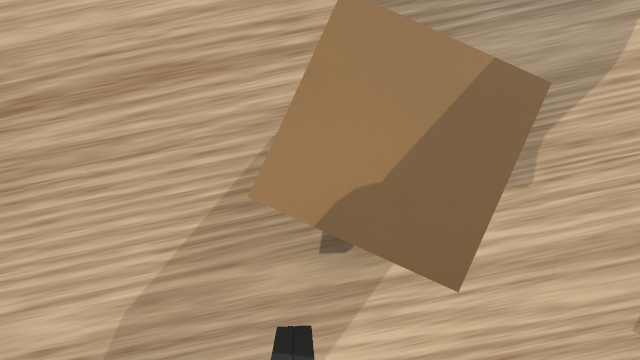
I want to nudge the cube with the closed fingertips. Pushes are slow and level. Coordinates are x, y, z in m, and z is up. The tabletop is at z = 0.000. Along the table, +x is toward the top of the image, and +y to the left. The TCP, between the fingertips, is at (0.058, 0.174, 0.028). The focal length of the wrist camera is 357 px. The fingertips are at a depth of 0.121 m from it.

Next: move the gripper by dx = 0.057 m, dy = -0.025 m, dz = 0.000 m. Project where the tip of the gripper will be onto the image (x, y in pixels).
(369, 170)

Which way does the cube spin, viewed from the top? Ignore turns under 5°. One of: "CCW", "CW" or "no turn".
no turn
